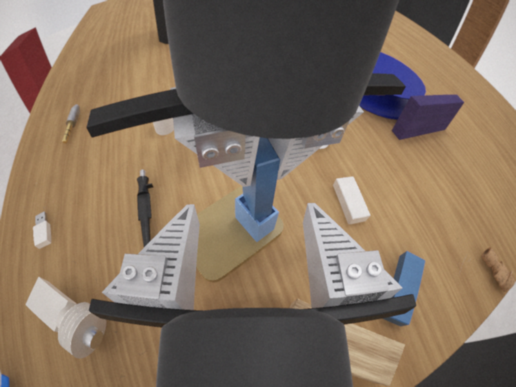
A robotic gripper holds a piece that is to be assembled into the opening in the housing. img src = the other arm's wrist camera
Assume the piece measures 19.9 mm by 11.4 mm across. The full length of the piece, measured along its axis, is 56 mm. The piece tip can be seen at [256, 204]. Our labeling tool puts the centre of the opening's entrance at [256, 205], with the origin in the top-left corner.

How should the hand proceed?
Turn the piece 17° anticlockwise, as seen from its top. Then slide it straight in.

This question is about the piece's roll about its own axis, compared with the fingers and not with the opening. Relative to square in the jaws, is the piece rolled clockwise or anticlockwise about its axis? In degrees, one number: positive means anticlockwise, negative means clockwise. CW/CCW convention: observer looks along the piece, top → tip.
6

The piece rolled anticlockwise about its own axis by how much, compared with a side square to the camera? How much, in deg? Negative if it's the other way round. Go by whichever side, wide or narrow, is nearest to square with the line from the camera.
25
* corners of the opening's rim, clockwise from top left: [238, 198], [254, 188], [275, 211], [259, 222]
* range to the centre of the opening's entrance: 16.5 cm
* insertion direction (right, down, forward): [-0.07, 0.53, 0.84]
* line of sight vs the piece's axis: 28°
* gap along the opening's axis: 0 mm
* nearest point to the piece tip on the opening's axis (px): [256, 204]
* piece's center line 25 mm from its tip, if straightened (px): [259, 182]
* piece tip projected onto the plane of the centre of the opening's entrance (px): [256, 204]
